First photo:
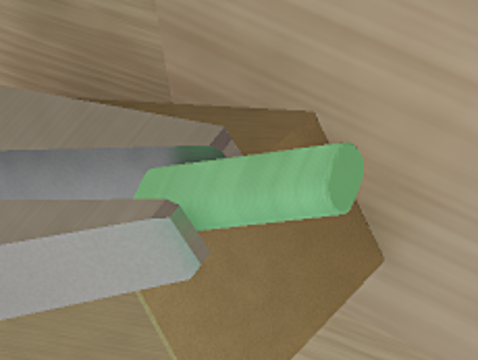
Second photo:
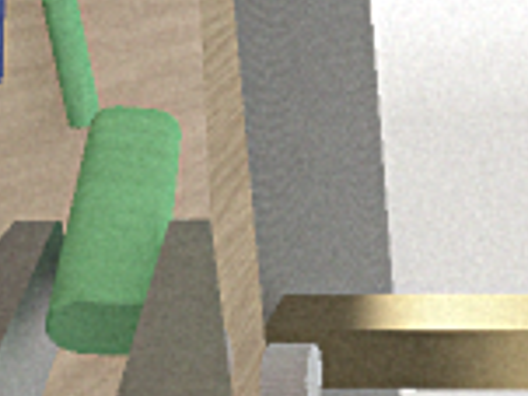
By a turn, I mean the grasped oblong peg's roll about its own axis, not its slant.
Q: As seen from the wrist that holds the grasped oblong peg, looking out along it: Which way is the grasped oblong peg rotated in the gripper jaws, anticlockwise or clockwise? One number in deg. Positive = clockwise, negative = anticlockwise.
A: 11
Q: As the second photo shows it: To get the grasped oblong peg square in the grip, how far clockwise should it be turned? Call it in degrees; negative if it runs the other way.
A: -11
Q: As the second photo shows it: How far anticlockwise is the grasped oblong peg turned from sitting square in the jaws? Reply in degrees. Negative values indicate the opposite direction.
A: -11
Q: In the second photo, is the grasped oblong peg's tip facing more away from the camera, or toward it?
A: Away
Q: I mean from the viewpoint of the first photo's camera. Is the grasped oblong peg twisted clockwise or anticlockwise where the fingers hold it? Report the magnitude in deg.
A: 11 degrees anticlockwise
